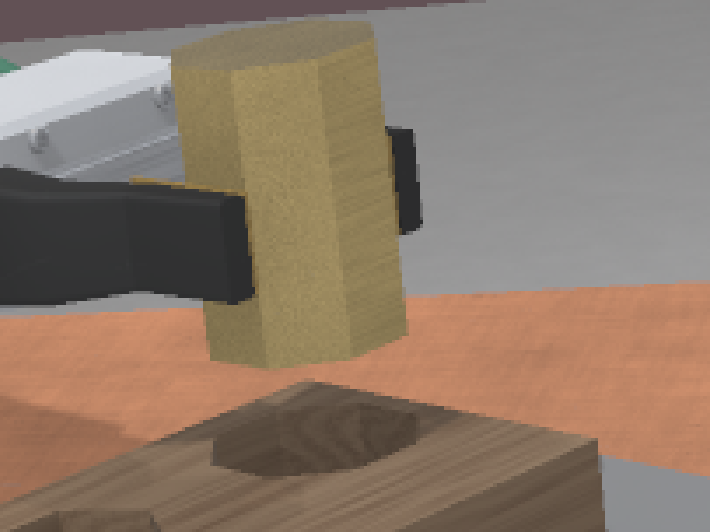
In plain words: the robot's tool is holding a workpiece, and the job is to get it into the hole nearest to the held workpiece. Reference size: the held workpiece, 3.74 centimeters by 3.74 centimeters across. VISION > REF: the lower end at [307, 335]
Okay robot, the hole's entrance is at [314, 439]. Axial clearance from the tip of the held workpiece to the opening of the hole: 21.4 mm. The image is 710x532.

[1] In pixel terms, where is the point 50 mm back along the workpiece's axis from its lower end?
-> [275, 77]

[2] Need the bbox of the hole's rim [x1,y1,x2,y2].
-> [211, 403, 418, 476]

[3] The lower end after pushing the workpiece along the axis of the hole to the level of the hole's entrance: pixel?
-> [320, 441]

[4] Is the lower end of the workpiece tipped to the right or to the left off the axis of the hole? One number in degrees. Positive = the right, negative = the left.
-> 0.0
